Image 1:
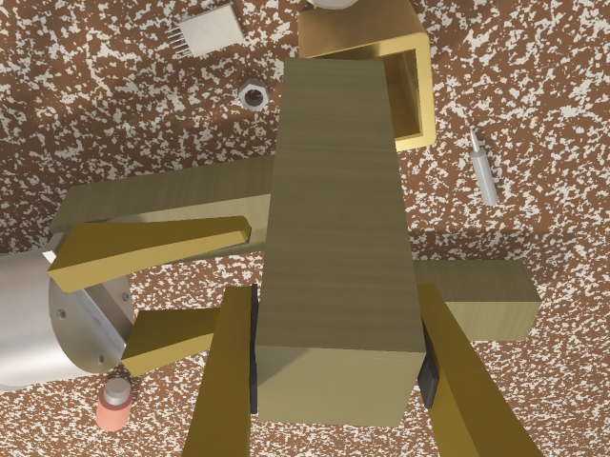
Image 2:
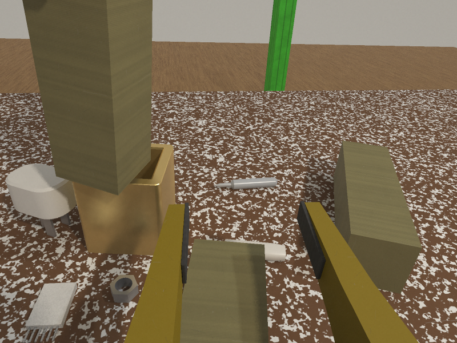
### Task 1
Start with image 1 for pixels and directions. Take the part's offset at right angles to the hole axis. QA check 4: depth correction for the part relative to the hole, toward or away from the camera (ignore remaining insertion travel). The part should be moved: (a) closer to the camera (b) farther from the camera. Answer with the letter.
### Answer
b
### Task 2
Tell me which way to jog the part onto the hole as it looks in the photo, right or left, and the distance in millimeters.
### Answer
Right, 15 millimeters
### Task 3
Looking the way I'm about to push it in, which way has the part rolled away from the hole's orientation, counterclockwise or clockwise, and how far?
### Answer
Clockwise, 15°.
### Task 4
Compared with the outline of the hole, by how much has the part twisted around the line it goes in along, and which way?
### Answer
Clockwise, 15°.
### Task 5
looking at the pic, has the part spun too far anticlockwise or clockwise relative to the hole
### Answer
clockwise
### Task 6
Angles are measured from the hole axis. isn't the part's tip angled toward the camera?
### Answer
yes
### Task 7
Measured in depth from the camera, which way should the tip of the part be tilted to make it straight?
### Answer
Away from the camera
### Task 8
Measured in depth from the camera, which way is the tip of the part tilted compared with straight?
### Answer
Toward the camera
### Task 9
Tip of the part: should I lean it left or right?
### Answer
Left.
